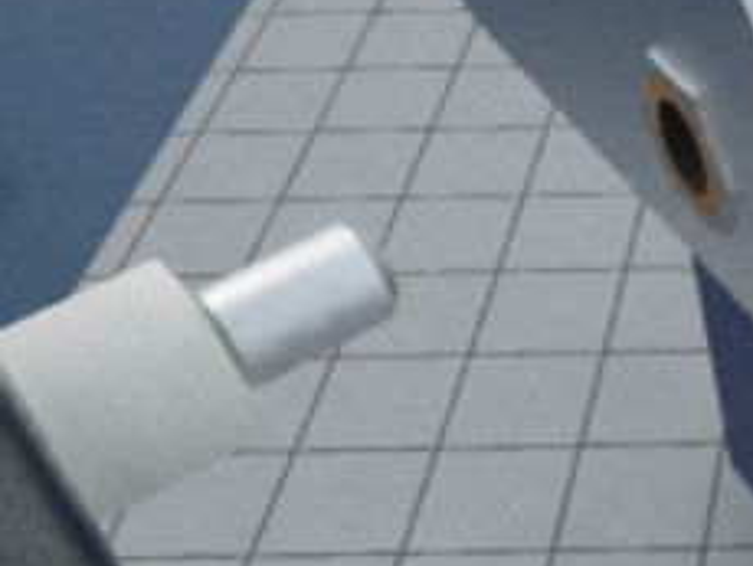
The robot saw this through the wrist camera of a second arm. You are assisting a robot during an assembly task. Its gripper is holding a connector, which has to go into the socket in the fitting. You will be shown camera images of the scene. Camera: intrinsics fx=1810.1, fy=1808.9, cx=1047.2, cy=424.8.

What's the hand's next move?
Tilt the connector's rear end 6° toward the top of the picture and 5° to the far side, pivoting on its leading end. Move the connector 2 mm to the near side. Then guide it straight in.
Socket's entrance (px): (682, 147)
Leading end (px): (378, 264)
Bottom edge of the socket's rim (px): (702, 196)
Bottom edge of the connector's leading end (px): (397, 297)
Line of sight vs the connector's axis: 77°
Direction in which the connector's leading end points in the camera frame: [0.73, -0.49, 0.47]
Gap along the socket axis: 26 mm
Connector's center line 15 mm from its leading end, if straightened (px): (183, 338)
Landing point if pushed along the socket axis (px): (677, 151)
